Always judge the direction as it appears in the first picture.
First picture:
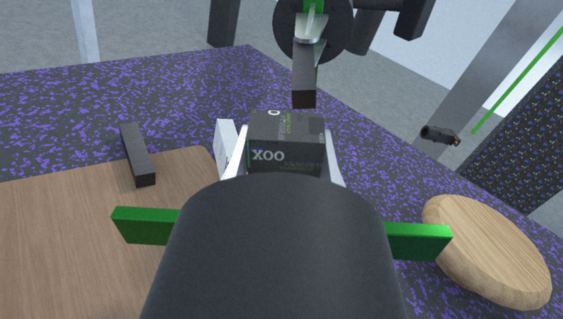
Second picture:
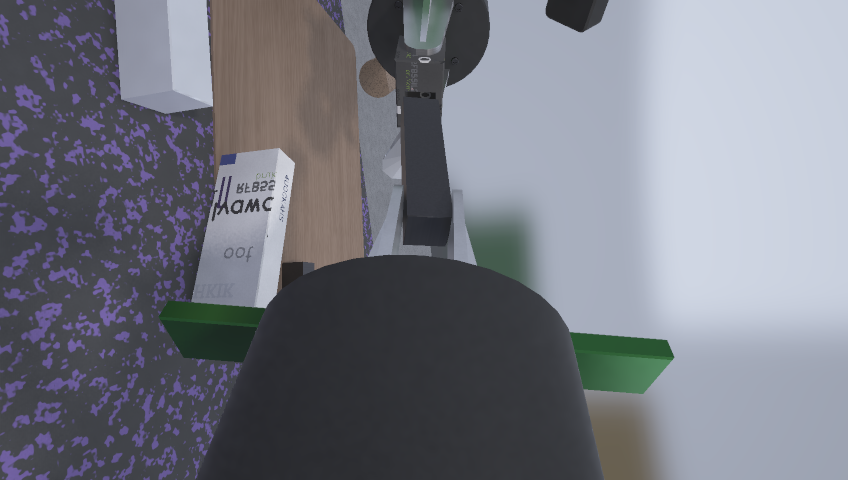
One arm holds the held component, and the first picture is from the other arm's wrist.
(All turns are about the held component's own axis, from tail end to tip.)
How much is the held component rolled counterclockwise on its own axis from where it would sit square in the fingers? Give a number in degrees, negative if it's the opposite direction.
4
